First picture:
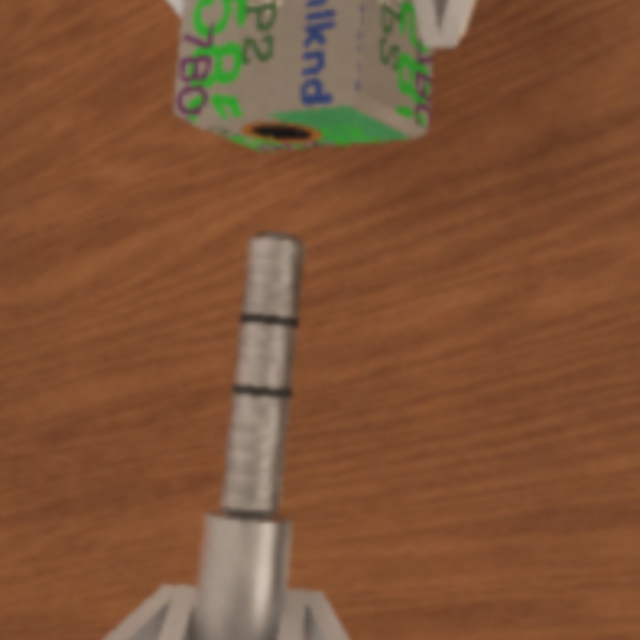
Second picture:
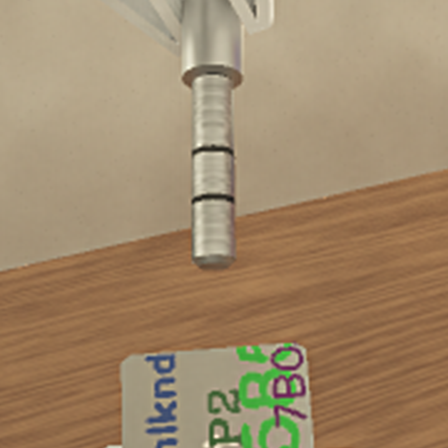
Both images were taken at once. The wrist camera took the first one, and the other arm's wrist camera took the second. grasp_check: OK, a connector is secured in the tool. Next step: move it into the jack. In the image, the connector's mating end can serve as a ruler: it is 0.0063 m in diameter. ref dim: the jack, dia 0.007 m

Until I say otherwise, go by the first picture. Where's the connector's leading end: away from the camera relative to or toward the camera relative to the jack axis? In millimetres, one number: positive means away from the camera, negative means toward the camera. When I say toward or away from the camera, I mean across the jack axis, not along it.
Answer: -3
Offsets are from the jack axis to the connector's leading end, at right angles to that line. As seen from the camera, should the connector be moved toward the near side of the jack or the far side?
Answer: far
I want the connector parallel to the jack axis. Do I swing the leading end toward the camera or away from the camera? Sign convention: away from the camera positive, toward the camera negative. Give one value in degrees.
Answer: 1
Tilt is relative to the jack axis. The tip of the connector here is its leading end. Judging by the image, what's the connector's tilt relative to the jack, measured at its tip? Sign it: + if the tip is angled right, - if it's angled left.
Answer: 2°
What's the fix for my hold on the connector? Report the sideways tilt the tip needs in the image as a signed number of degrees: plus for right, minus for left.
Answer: -2°
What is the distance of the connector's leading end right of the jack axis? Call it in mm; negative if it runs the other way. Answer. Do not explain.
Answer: 0
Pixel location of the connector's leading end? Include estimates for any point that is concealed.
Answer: (278, 234)
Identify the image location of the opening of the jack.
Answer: (281, 132)
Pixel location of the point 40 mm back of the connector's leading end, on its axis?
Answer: (238, 614)
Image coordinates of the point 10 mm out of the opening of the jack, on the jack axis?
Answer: (275, 218)
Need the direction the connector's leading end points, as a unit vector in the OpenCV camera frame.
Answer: [0.09, -0.98, 0.15]
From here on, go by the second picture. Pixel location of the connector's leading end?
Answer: (213, 266)
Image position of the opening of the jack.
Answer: (235, 355)
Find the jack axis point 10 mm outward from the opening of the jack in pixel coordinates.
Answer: (231, 286)
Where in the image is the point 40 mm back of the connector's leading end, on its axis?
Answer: (212, 23)
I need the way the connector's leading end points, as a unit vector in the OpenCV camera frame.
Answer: [0.05, 0.93, -0.36]
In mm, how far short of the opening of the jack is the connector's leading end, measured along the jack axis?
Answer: 12 mm
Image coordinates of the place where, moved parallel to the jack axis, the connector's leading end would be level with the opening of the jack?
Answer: (218, 354)
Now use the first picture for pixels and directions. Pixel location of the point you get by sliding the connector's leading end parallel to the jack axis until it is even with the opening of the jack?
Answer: (286, 125)
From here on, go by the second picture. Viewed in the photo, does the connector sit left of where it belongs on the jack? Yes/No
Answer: Yes
